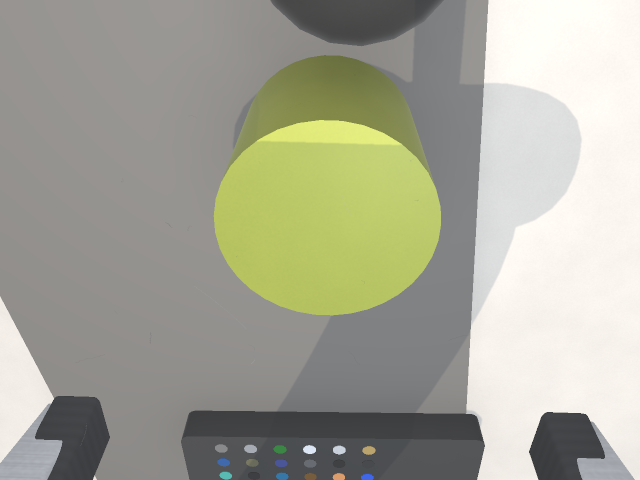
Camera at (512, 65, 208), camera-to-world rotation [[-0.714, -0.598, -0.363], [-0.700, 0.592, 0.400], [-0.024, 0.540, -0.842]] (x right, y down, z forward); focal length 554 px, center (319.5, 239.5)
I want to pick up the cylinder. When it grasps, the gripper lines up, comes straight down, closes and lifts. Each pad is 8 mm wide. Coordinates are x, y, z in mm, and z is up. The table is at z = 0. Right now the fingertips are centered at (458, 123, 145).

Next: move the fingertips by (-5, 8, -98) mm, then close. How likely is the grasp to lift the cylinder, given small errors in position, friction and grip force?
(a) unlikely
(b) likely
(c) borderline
c

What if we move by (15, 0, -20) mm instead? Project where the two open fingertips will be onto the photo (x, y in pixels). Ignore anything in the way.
(74, 296) and (457, 308)
